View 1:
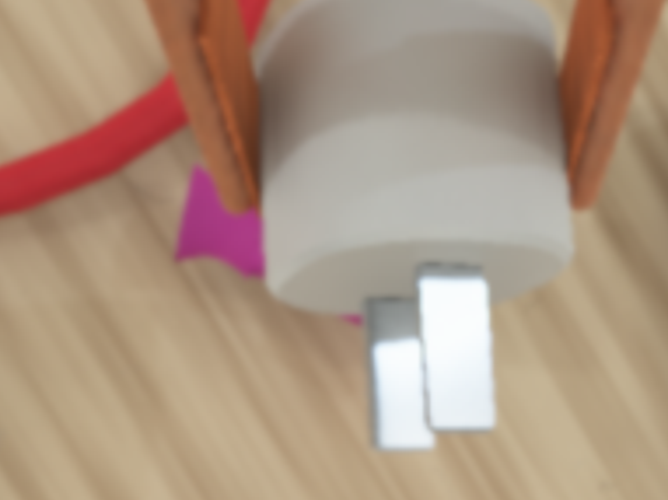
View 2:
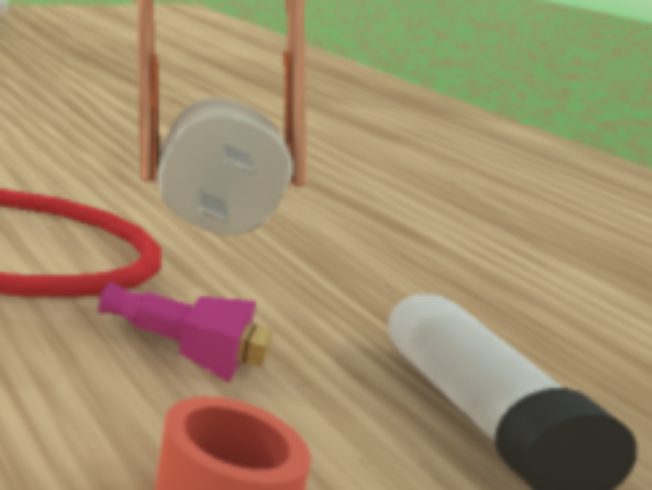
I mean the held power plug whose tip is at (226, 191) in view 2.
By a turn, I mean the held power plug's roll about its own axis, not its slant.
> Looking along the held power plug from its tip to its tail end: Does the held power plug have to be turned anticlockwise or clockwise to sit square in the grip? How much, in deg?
25° anticlockwise

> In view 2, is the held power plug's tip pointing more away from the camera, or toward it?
toward

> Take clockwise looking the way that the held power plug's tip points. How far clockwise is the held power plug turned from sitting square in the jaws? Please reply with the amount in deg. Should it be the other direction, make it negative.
-25
